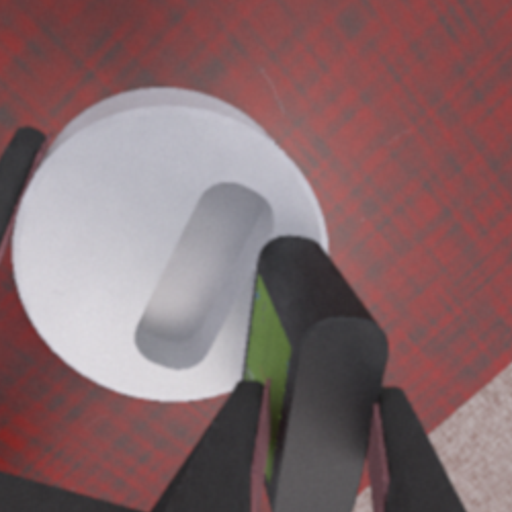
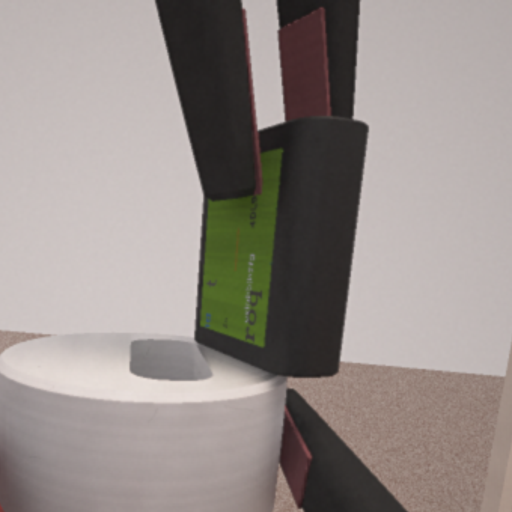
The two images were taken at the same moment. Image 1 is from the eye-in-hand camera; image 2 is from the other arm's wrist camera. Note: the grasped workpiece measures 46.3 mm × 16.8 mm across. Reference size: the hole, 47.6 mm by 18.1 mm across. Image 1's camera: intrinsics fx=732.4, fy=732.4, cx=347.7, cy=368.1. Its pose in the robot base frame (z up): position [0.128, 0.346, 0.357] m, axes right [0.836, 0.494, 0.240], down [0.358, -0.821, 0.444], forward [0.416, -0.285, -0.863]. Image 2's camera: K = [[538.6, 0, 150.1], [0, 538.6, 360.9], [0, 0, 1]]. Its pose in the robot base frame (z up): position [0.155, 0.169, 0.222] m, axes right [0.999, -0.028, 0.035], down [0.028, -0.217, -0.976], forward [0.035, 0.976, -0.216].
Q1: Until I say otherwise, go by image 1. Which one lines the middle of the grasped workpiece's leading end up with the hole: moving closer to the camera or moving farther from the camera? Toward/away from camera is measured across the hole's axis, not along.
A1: closer
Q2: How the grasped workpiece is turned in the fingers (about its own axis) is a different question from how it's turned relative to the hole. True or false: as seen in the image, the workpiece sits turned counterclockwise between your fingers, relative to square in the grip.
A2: False
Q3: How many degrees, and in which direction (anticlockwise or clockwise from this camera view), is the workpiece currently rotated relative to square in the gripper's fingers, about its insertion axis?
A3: 7°, clockwise
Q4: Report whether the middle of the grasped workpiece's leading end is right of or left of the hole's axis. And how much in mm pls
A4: 14.0 mm right
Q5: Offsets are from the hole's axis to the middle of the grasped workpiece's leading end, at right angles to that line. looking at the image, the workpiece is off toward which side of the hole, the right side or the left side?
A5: the right side
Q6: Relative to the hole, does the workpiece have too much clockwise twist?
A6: No.
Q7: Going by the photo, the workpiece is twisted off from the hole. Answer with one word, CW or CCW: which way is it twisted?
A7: CCW
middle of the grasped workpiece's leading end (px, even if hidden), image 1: (282,327)
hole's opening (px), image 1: (203,280)
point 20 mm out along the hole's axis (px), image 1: (211,314)
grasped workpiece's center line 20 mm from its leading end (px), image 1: (298,364)
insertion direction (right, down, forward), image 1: [-0.25, -0.45, 0.86]
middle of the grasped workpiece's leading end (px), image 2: (257,355)
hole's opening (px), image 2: (167,356)
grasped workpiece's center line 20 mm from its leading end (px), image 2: (265,271)
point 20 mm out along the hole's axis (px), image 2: (171,274)
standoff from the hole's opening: 1.7 mm
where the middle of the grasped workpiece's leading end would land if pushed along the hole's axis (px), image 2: (256,361)
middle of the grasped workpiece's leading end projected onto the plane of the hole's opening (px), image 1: (281,324)
